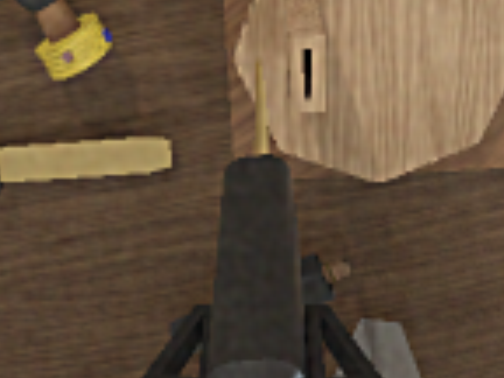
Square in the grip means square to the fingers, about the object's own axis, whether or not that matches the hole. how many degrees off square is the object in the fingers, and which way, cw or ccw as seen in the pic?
7.3° ccw
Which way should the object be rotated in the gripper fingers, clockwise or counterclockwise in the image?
Clockwise
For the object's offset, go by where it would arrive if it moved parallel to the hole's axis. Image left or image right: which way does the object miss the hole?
Image left
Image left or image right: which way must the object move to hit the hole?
Image right
